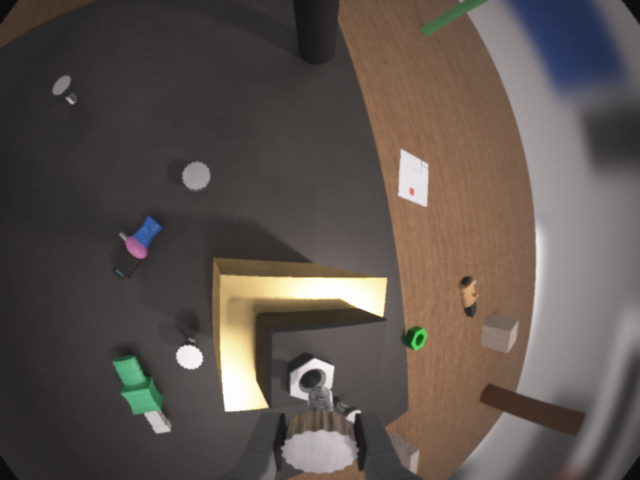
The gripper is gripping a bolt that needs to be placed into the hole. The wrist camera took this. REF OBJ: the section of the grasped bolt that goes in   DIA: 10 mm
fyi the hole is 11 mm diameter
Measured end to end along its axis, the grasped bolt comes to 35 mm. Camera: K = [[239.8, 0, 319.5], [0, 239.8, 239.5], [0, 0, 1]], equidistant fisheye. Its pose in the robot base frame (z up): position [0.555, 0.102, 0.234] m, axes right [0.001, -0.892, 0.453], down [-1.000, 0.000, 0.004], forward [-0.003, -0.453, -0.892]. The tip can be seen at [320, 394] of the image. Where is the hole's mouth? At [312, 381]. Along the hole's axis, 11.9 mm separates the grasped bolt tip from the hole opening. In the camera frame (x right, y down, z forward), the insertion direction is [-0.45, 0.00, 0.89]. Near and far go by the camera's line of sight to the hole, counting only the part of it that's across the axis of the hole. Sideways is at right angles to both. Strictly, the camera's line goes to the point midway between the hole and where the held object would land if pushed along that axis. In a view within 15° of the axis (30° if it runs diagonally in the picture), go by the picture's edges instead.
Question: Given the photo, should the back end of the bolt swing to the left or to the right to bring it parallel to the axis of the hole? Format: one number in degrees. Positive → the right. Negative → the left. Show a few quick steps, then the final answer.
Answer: Tip at [320, 394]
30 mm back along its center line: [320, 444]
If it were straight, that would be at [360, 436]
The difference has a component of 34.0 px to the left
At about 2.95 px/mm, that's 34.0 / 2.95 = 11.5 mm
Its back end leans asin(11.5 / 30) = 23° that way, so its tip points to the right
=> 23
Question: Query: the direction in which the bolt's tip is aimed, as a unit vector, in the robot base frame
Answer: [0.00, -0.45, -0.89]
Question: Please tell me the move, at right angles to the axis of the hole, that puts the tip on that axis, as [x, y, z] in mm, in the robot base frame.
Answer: [-0.7, -2.3, 0.0]
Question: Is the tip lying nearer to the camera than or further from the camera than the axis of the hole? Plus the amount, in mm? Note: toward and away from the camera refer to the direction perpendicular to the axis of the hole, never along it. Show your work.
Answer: Tip at [320, 394], hole at [312, 381]
Gap along the axis ≈ 11.9 mm
Pushed straight in, it lands at [308, 381]
Its miss has a component of 2.9 px nearer to the camera
Scale that way ≈ 1.58 px/mm
Offset = 2.9 / 1.58 = 1.8 mm
=> nearer, 1.8 mm
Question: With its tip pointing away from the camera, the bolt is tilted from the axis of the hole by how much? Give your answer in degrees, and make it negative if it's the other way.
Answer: 15
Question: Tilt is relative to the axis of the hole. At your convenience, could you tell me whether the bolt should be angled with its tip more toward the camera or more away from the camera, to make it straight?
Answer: Toward
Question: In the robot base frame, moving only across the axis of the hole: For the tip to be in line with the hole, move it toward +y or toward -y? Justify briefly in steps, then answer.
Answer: Move to the right ≈ 1.6 mm, along [0.52, -0.85, 0.00]
Move further from the camera ≈ 1.8 mm, along [-0.85, -0.52, 0.00]
y: 1.6 × -0.85 + 1.8 × -0.52 = -2.3 mm
=> -y
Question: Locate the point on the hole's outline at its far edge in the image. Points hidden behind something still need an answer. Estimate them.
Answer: [318, 387]
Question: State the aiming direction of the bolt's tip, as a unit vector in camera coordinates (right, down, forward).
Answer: [0.00, 0.00, 1.00]
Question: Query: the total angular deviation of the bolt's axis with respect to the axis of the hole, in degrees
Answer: 27°
